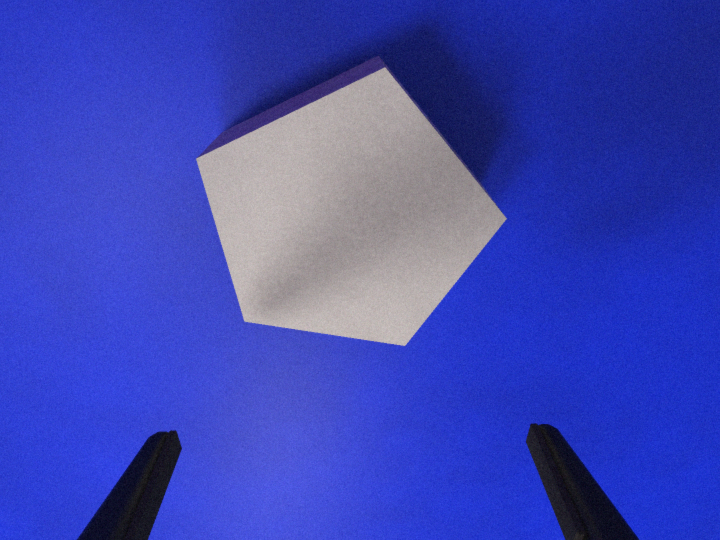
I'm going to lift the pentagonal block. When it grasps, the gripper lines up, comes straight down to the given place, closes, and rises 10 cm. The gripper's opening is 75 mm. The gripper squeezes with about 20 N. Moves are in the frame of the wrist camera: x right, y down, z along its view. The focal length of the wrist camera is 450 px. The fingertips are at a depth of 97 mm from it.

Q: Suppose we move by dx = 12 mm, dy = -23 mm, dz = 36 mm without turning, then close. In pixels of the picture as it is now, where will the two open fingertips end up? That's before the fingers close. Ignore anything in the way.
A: [271, 315] and [524, 311]

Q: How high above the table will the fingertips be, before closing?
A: 13 mm

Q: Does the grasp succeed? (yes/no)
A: no

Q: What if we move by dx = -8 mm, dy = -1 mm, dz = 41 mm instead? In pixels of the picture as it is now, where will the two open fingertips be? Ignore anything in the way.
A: [207, 385] and [452, 381]

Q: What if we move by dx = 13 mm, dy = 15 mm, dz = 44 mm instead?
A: [277, 434] and [516, 430]

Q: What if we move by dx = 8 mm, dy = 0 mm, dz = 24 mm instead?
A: [246, 404] and [524, 399]

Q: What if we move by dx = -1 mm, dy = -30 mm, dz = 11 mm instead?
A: [194, 295] and [507, 290]

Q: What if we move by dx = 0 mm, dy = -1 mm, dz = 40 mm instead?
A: [233, 385] and [478, 381]

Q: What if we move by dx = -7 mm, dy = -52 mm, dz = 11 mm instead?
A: [171, 204] and [482, 200]
